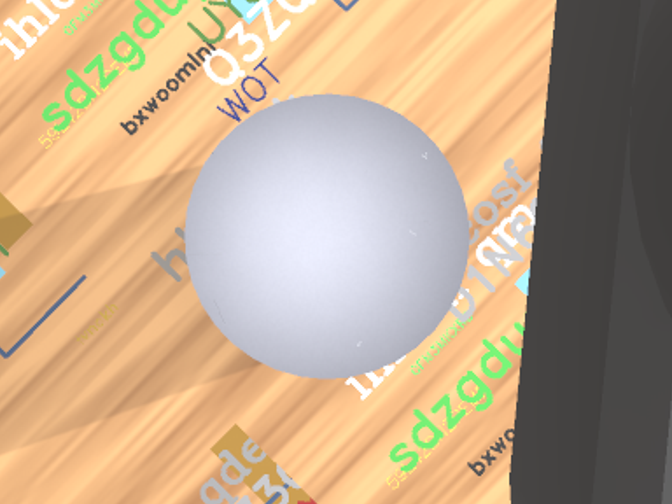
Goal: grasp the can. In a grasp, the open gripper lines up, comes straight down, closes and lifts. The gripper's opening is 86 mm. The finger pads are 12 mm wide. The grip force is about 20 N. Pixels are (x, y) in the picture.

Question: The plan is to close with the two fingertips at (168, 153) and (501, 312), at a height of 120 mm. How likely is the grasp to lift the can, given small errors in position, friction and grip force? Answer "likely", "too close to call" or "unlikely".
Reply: too close to call
